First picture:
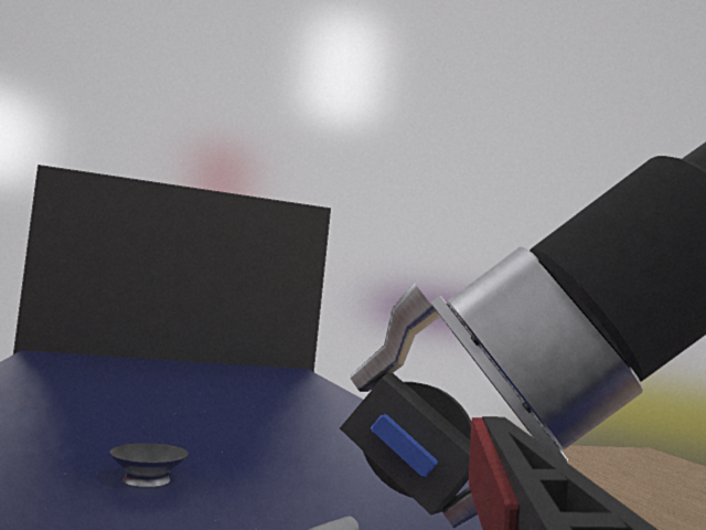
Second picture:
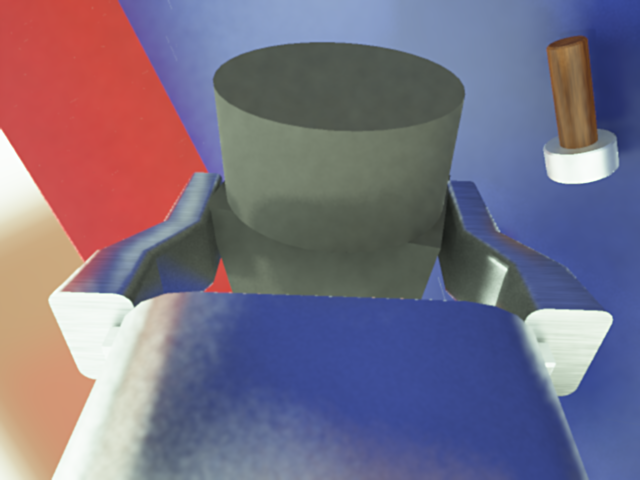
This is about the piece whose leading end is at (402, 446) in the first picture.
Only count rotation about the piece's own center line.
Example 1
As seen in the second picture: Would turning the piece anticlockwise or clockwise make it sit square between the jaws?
anticlockwise
